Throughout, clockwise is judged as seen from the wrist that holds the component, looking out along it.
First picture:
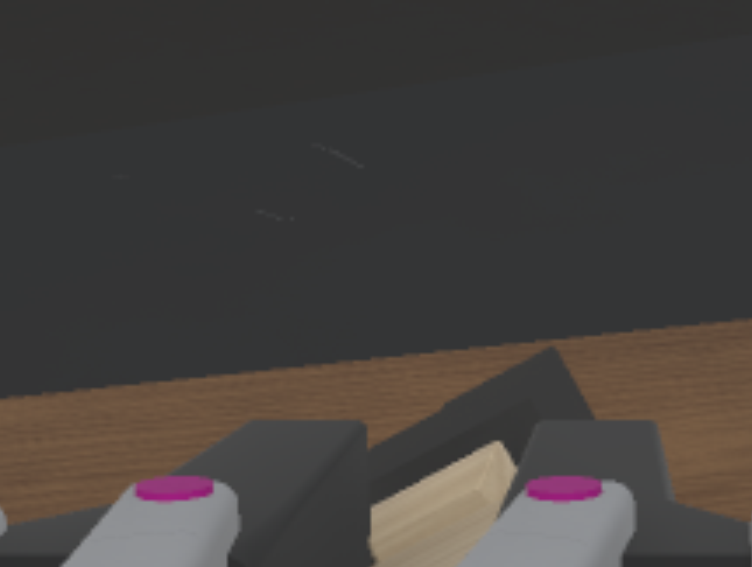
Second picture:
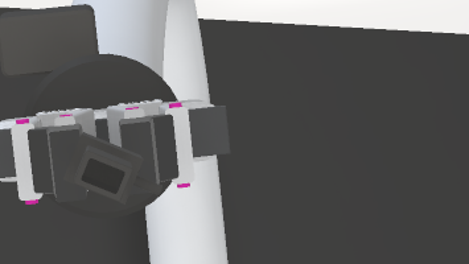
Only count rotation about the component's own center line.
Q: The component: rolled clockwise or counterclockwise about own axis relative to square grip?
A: counterclockwise
